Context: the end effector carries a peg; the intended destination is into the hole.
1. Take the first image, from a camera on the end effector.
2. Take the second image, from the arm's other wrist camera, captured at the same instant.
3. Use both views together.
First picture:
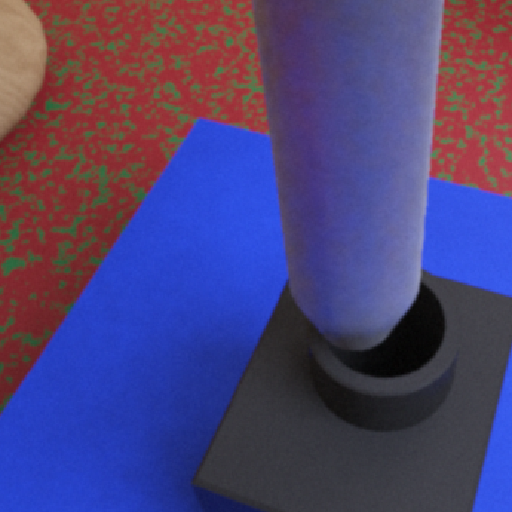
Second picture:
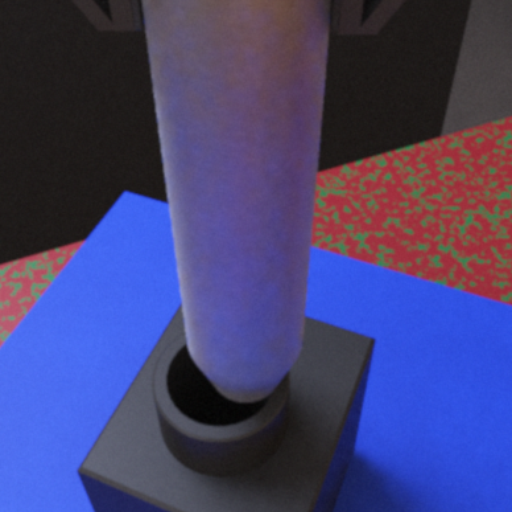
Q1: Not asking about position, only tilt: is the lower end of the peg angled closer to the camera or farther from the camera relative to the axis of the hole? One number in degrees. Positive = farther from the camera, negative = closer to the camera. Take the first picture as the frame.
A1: -1
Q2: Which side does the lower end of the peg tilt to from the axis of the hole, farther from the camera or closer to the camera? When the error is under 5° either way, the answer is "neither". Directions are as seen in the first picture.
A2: neither
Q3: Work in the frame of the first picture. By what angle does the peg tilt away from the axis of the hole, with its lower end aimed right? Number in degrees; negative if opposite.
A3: 1
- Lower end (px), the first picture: (355, 315)
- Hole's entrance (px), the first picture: (383, 321)
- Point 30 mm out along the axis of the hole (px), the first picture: (389, 190)
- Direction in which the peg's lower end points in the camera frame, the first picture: [0.01, 0.68, 0.73]
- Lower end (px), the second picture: (246, 371)
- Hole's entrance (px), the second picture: (220, 376)
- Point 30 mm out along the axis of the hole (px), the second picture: (210, 252)
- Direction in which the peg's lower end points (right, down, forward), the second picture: [0.01, 0.68, 0.73]
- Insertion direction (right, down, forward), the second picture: [0.02, 0.70, 0.72]
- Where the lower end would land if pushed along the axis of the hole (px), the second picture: (246, 377)
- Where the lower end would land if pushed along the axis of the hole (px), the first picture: (355, 321)
